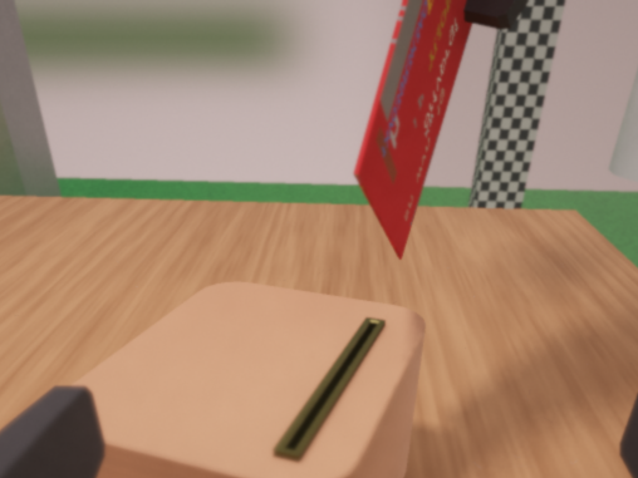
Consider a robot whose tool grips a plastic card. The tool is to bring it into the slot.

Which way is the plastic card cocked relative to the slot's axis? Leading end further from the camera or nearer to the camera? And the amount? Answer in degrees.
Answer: nearer, 31°
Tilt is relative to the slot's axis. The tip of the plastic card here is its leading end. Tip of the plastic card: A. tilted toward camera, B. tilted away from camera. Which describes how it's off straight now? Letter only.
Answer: A
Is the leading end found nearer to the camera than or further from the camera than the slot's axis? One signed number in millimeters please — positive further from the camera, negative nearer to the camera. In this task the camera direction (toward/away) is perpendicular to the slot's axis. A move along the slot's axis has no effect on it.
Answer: 23
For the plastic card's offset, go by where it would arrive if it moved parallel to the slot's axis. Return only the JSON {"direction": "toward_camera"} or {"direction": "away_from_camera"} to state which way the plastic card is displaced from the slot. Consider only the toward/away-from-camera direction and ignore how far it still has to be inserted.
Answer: {"direction": "away_from_camera"}
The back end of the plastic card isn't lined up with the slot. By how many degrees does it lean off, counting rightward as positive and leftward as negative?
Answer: +13°
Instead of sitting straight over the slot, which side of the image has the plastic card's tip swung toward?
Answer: Left
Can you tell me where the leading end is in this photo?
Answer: x=382, y=226
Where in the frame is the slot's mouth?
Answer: x=338, y=373
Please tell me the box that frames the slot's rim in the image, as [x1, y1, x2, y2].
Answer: [285, 321, 377, 447]
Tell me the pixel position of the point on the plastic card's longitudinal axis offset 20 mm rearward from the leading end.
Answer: x=410, y=130
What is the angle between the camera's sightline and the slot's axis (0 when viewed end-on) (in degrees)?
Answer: 60°
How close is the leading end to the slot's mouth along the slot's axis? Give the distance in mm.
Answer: 24 mm
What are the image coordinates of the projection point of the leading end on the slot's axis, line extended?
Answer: x=343, y=261
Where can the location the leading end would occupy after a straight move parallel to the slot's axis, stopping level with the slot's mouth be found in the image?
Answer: x=374, y=327
